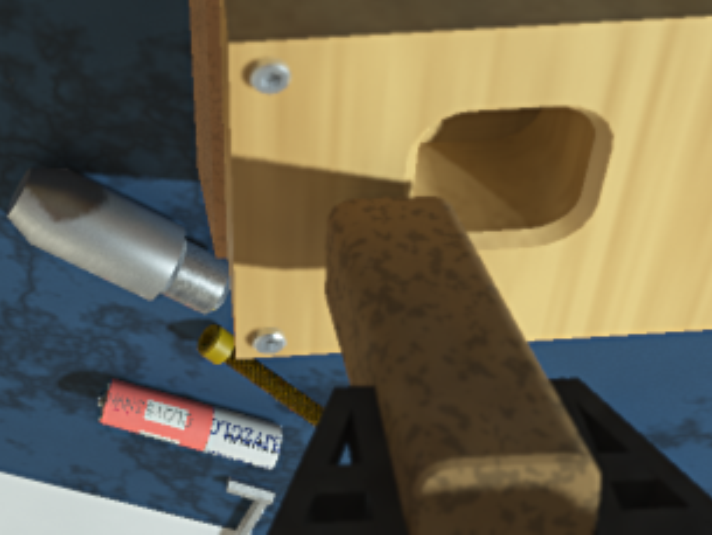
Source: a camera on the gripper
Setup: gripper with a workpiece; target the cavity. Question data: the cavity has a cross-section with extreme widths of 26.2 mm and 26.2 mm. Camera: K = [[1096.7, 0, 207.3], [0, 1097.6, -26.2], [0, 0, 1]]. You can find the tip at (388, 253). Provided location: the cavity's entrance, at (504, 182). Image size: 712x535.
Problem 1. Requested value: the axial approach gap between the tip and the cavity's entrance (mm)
6 mm

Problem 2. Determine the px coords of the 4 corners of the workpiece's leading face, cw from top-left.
(330, 201), (451, 197), (445, 303), (327, 308)

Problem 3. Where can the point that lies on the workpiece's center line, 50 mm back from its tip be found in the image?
(492, 507)

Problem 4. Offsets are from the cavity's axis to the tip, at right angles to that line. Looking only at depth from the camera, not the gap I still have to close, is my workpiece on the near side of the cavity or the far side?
It's on the far side.

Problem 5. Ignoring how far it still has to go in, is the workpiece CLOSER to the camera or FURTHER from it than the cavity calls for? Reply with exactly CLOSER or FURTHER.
FURTHER

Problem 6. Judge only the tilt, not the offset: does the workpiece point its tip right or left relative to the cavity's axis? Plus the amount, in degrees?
left, 6°

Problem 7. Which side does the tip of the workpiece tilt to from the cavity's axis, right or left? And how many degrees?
left, 6°

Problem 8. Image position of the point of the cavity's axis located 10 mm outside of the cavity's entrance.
(523, 234)

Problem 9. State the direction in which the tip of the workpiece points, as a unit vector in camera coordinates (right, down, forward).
[-0.06, -0.29, 0.96]

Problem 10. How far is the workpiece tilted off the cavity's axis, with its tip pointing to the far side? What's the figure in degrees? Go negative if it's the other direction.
+18

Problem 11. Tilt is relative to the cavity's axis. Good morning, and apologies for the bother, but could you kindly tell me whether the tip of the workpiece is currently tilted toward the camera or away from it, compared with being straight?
Away

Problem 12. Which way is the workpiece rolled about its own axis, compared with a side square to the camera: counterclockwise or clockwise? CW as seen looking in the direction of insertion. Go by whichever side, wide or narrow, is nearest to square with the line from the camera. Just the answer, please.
clockwise

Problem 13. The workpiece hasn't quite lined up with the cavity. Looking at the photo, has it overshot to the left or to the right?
It has overshot to the left.

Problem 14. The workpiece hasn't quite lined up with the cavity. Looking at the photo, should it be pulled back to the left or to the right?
It should be pulled back to the right.

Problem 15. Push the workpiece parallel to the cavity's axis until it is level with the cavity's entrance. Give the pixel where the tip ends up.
(381, 223)
